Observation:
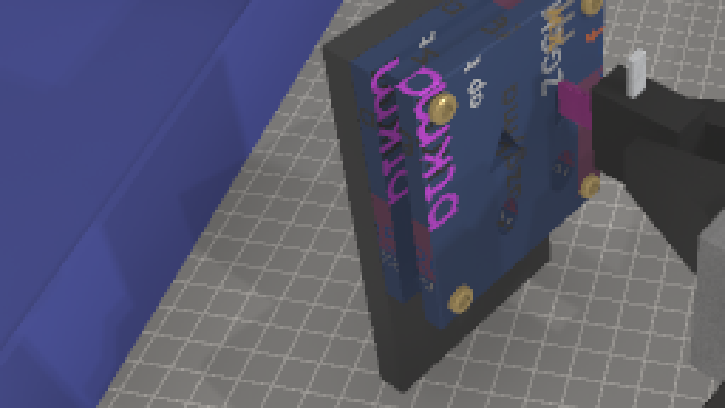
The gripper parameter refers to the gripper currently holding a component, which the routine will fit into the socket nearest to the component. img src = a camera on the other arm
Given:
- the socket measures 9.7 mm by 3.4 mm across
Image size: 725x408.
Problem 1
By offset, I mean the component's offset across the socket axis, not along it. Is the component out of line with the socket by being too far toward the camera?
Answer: Yes
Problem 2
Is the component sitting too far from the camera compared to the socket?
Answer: No
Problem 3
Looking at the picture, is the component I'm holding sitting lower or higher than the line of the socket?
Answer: higher
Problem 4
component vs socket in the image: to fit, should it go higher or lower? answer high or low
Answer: low
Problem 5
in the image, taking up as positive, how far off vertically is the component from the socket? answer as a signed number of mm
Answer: +2.2 mm
